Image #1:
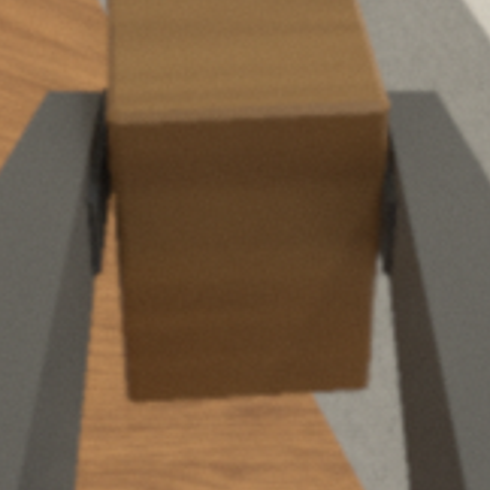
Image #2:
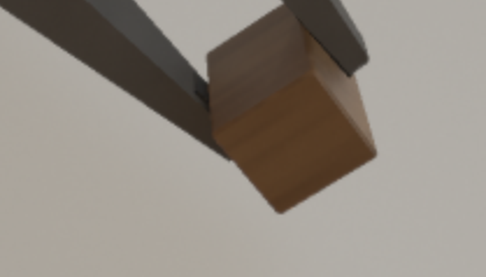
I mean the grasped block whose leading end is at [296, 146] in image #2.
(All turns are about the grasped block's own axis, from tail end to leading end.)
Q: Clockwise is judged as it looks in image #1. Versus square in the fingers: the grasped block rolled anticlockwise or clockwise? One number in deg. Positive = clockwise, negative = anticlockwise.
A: -5
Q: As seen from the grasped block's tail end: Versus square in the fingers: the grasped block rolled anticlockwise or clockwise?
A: anticlockwise
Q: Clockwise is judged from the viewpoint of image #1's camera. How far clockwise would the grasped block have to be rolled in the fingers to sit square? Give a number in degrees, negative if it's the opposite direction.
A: 5
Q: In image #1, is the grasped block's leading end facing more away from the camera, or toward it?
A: away
